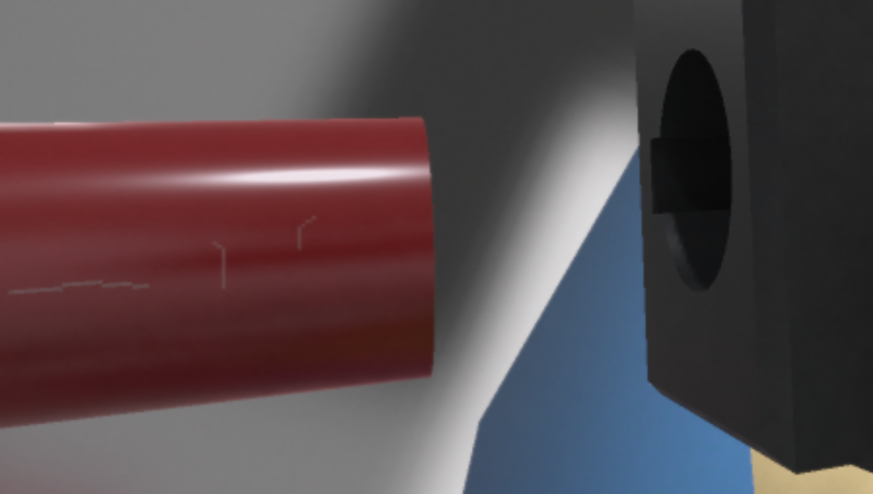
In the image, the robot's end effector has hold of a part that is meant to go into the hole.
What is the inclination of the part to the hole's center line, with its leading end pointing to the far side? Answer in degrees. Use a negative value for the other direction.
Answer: +1
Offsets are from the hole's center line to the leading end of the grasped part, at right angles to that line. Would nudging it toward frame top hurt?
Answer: No
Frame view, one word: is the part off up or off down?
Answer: down
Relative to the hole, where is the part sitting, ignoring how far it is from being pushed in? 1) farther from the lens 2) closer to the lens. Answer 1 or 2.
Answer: 2
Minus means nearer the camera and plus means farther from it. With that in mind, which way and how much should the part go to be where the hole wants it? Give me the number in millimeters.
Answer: +6.3 mm
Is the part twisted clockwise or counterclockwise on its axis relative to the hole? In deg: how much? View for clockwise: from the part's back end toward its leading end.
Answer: Counterclockwise, 1°
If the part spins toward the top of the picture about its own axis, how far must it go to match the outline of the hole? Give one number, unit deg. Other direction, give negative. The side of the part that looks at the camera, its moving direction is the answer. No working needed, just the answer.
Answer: -1
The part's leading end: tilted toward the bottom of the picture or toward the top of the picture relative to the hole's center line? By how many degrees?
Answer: 0°
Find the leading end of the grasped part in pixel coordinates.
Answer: (424,246)
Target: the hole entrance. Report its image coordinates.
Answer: (691,170)
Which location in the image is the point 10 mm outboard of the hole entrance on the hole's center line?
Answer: (582,174)
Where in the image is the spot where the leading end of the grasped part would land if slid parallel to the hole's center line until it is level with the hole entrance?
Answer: (715,228)
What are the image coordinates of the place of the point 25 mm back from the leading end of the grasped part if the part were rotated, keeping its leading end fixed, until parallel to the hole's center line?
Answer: (18,270)
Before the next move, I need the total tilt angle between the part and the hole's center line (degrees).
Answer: 1°
